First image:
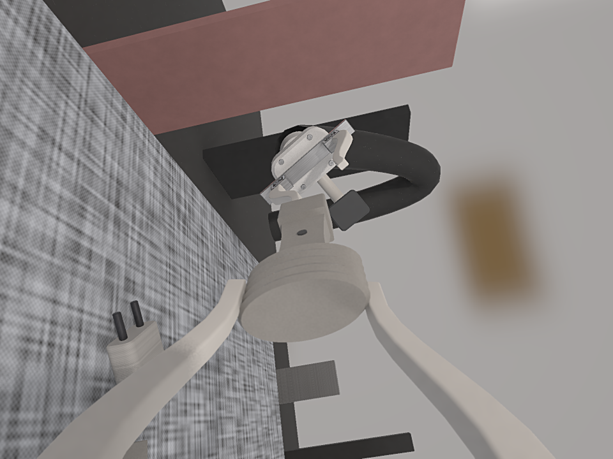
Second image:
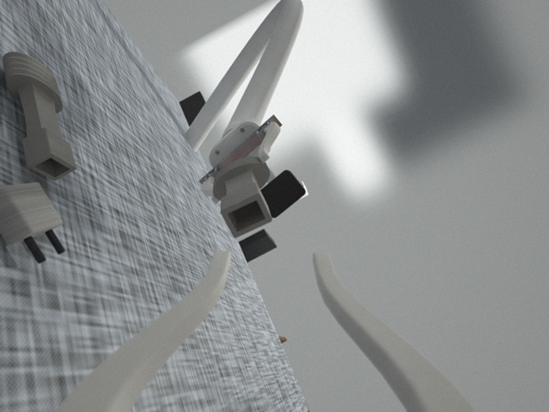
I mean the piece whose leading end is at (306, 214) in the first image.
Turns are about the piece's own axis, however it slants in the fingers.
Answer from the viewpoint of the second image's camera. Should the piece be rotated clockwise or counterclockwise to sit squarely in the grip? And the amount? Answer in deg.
16.2° counterclockwise
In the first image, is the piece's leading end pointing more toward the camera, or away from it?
Away
